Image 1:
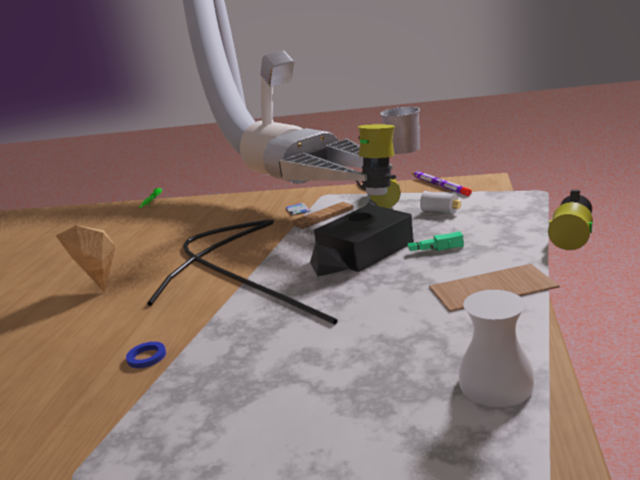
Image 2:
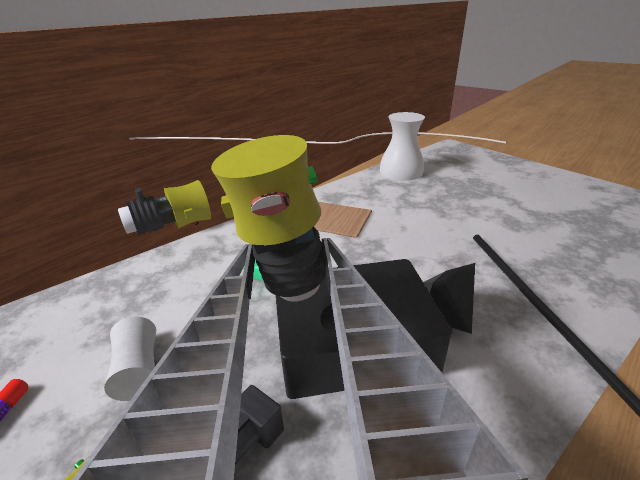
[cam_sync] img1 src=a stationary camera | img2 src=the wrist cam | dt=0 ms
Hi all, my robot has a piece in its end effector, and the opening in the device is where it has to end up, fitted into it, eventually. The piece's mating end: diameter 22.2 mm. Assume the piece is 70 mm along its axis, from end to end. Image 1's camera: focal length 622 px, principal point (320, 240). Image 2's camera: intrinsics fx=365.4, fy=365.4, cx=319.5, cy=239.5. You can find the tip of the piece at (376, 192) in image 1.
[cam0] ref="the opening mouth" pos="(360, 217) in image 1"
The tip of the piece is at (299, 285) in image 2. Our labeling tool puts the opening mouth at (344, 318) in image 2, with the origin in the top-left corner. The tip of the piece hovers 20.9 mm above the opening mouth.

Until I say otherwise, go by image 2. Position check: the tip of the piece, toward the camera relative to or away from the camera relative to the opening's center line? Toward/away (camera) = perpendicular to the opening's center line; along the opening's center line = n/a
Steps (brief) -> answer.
Image 2: bottom at (299, 285), opening at (344, 318)
Image 1: bottom at (376, 192), opening at (360, 217)
Let g be the gap along the axis, d the offset away from image 2's camera, and s the offset to the right in image 2
s ≈ -22.4 mm
In image 2 it looks 15.1 mm out along the axis: 0.7 g + 0.71 d + 0.06 s = 15.1
In image 1 it looks 23.4 mm out along the axis: 0.93 g - 0.29 d - 0.21 s = 23.4
Solving: g = 20.9 mm, d = 2.6 mm
So: away
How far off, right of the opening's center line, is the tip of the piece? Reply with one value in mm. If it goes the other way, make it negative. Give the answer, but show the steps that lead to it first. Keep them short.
Bottom at (299, 285), opening at (344, 318)
Gap along the axis ≈ 20.9 mm
Pushed straight in, it lands at (301, 316)
Its miss has a component of 42.8 px left
Scale that way ≈ 1.91 px/mm
Offset = 42.8 / 1.91 = 22.4 mm
So: -22.4
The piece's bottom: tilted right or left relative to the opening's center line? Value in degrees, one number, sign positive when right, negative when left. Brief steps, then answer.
Bottom at (299, 285)
50 mm back along its center line: (272, 198)
If it were straight, that would be at (291, 194)
The difference has a component of 18.6 px left
At about 2.4 px/mm, that's 18.6 / 2.4 = 7.8 mm
Its upper end leans asin(7.8 / 50) = 9° that way, so its bottom points right
So: 9
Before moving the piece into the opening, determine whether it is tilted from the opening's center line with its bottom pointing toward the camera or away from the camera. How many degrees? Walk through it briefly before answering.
Bottom at (299, 285)
50 mm back along its center line: (272, 198)
If it were straight, that would be at (291, 194)
The difference has a component of 2.1 px toward the camera
At about 1.09 px/mm, that's 2.1 / 1.09 = 1.9 mm
Its upper end leans asin(1.9 / 50) = 2° that way, so its bottom points away from the camera
So: away, 2°
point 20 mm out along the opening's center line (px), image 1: (358, 199)
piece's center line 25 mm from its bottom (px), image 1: (376, 169)
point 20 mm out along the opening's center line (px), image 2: (344, 288)
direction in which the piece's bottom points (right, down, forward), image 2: [0.19, 0.80, 0.58]
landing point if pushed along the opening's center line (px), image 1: (378, 211)
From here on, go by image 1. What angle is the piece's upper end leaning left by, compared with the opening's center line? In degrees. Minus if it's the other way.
-6
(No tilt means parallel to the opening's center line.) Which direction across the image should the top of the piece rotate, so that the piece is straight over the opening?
Left
